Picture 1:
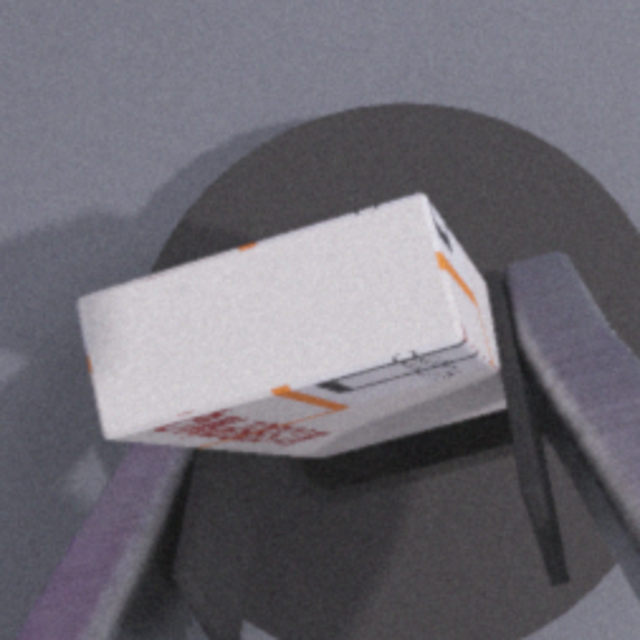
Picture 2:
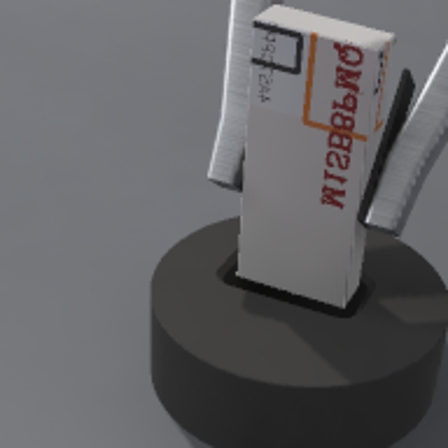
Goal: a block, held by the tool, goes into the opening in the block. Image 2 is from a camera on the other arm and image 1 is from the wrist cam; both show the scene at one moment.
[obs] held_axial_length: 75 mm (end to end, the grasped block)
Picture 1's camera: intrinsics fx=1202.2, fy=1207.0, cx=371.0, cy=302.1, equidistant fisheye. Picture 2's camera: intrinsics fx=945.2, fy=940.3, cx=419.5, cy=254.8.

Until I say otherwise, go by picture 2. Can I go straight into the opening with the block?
Yes. It's lined up and straight, so push it straight in.
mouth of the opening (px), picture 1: [420, 394]
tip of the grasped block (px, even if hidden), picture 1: [412, 387]
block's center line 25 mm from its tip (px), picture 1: [377, 372]
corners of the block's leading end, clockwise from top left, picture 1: [300, 376], [505, 318], [527, 398], [319, 454]
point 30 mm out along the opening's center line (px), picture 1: [381, 376]
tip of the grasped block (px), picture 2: [298, 281]
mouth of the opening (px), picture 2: [297, 278]
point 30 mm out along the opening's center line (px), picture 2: [306, 186]
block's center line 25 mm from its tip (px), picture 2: [306, 205]
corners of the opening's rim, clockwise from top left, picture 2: [248, 243], [373, 280], [350, 317], [217, 277]
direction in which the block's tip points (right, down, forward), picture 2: [-0.16, 0.83, 0.54]
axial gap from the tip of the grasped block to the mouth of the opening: 0 mm
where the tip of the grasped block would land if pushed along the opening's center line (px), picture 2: [298, 282]
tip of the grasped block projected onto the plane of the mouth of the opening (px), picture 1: [412, 387]
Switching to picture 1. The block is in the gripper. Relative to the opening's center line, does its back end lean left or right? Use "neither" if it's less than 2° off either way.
neither
